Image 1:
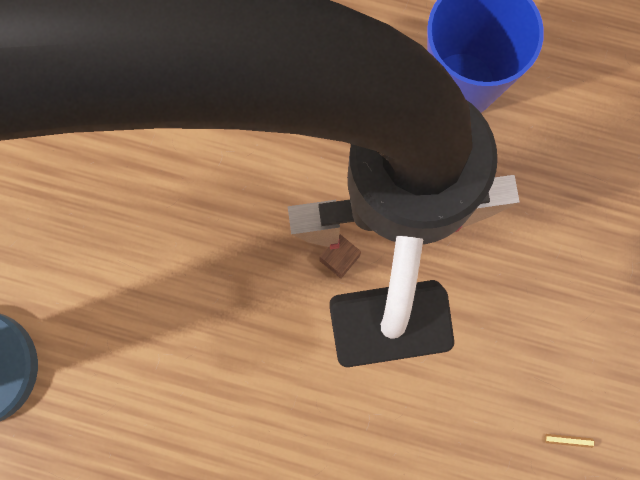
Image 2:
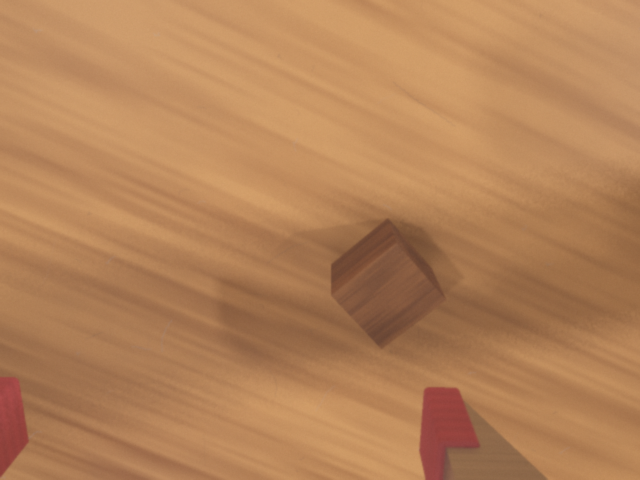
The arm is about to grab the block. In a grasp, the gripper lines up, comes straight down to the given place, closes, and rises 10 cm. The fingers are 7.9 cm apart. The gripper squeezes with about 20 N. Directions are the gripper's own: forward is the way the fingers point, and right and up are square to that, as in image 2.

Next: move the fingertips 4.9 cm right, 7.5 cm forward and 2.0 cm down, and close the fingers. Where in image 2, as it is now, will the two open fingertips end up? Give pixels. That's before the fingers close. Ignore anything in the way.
(293, 334) and (532, 339)

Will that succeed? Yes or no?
No

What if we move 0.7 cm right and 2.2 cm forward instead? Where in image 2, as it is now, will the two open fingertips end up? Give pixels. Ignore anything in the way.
(101, 356) and (436, 364)

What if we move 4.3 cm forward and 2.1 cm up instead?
(98, 243) and (402, 249)

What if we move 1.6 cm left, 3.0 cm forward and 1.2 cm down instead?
(30, 382) and (338, 389)
